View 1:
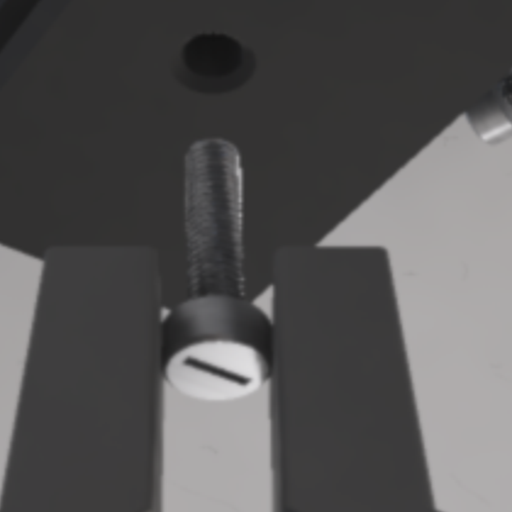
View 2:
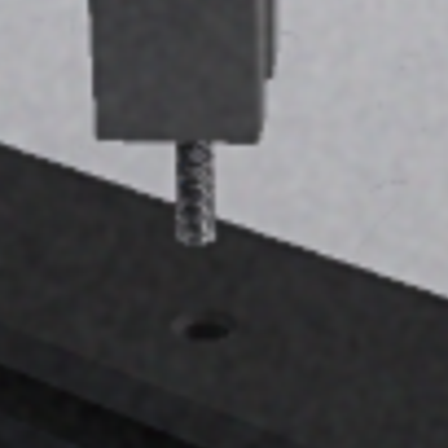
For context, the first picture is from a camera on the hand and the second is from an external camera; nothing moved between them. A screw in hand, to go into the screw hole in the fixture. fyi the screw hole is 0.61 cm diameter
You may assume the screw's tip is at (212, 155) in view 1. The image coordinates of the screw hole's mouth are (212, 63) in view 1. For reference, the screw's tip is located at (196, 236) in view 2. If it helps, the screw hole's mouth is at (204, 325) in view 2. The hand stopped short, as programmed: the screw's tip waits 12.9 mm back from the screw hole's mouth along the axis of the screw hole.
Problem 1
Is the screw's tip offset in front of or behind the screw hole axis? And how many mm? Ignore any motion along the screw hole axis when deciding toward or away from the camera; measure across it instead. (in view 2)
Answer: behind, 0.1 mm
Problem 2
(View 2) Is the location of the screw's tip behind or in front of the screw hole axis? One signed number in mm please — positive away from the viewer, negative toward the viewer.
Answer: 0.1
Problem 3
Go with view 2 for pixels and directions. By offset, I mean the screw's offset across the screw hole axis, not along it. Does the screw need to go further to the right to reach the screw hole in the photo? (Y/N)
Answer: Y
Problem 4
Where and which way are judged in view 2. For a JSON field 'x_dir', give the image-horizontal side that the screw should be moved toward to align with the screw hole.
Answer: right
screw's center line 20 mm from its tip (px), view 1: (216, 328)
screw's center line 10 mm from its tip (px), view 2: (194, 164)
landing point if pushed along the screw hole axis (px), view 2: (197, 325)
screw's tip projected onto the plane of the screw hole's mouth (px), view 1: (212, 57)
